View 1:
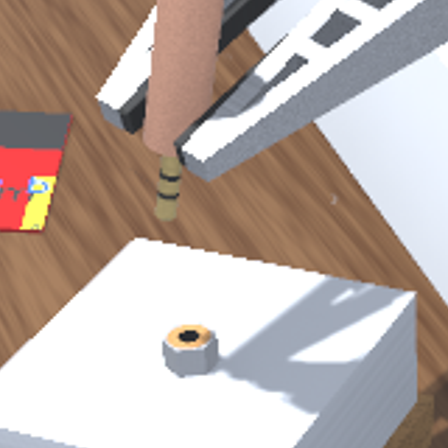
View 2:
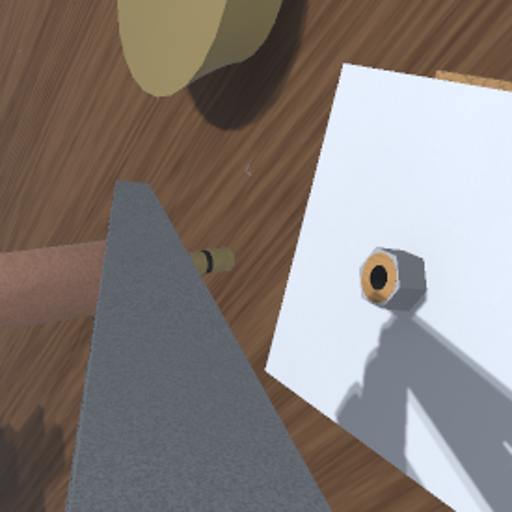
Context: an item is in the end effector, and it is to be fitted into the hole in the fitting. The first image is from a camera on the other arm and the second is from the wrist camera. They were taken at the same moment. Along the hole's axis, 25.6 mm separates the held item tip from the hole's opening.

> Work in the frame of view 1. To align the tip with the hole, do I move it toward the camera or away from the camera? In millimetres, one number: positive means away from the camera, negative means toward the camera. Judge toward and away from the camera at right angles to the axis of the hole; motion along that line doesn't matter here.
+3.4
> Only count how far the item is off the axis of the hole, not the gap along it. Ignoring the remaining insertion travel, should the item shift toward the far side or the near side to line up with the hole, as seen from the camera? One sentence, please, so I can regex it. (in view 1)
It should shift toward the far side.
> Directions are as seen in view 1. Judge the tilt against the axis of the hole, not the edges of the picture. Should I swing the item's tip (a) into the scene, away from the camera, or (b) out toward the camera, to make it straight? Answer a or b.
b
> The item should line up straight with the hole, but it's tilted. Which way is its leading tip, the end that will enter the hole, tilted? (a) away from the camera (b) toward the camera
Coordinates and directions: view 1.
a
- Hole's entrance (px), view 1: (189, 336)
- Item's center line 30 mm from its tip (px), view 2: (47, 284)
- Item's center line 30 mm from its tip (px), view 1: (185, 47)
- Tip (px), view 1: (165, 217)
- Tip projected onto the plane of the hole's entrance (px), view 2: (363, 272)
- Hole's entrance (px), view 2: (378, 277)
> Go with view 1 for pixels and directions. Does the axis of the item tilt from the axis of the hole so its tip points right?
No
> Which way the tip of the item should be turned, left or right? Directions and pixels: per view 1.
It should be turned to the right.
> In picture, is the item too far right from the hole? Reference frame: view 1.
No
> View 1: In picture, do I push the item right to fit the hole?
Yes
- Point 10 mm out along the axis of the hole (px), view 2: (328, 272)
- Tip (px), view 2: (230, 258)
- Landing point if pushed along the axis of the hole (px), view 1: (180, 347)
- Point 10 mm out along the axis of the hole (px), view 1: (183, 287)
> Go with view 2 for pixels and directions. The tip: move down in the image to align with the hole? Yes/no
Yes
